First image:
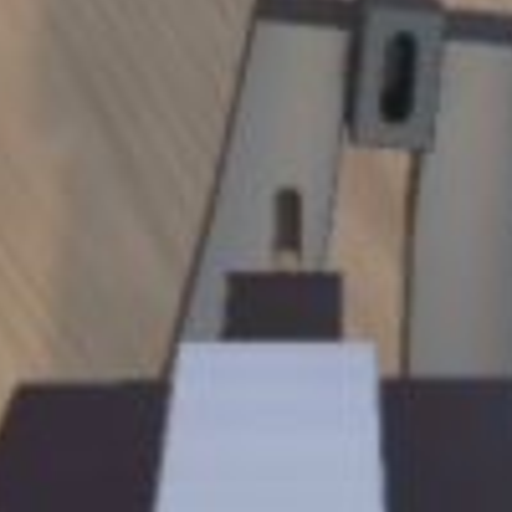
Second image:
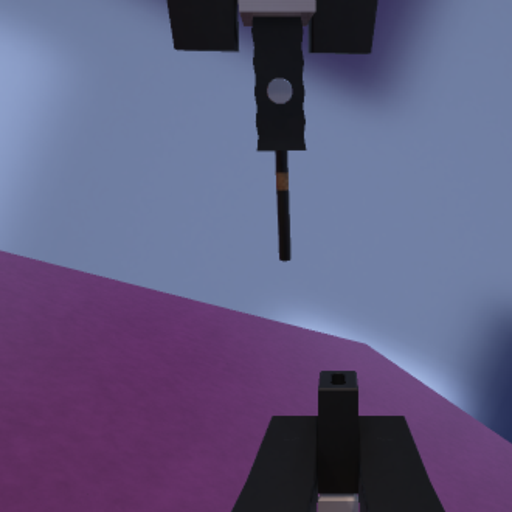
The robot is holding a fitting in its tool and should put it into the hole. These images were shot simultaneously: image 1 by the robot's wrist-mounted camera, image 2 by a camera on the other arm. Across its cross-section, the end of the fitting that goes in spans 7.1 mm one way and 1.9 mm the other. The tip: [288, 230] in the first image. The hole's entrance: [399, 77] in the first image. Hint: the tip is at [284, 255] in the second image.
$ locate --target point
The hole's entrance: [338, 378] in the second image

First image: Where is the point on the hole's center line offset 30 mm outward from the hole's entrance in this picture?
[430, 146]
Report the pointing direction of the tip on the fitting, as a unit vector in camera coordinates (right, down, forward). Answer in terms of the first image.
[0.01, -0.21, 0.98]
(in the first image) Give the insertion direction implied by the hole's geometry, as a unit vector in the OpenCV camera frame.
[-0.02, -0.03, 1.00]
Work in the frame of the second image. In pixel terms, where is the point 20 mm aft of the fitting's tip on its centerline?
[280, 133]
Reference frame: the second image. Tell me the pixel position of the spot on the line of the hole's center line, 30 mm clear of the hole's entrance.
[338, 213]
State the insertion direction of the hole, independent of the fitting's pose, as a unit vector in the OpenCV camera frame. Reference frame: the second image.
[0.00, 1.00, 0.06]
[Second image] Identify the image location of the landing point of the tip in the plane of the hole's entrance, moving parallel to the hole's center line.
[285, 391]
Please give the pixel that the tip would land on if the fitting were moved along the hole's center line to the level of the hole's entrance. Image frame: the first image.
[283, 166]
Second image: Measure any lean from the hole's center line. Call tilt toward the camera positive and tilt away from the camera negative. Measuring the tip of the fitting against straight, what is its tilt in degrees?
-10.8°
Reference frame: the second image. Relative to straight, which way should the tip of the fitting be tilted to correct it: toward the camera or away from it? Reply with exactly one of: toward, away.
toward
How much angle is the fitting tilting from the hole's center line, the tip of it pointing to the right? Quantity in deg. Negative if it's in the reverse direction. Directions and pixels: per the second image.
+1.2
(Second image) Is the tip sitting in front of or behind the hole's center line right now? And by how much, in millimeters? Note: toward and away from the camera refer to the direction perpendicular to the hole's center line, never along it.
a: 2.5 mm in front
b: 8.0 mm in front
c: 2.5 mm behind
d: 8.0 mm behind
b
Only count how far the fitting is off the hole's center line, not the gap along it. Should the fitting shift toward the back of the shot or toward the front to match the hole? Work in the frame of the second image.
Toward the back
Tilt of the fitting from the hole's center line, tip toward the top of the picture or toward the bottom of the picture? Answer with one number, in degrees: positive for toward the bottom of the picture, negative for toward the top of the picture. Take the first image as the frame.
-10.7
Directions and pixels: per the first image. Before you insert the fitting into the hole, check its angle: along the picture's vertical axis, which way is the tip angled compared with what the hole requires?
Up
